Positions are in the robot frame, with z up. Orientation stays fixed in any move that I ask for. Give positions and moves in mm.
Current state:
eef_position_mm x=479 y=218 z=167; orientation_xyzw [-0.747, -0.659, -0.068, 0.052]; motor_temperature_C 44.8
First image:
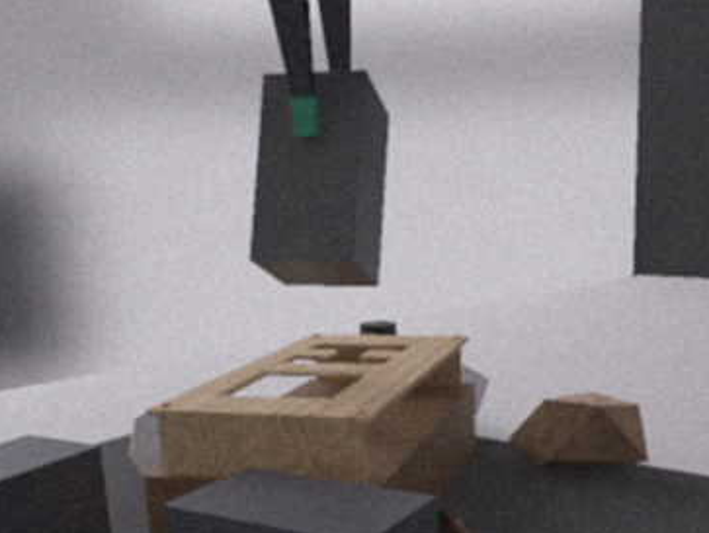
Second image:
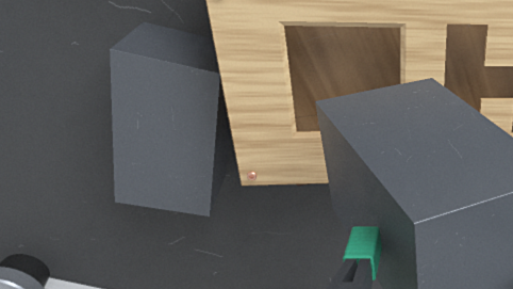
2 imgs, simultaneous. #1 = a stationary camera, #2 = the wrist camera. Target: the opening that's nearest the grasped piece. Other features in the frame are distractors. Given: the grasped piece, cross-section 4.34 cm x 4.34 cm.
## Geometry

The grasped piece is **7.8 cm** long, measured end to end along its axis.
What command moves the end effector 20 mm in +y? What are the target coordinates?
x=479 y=238 z=167
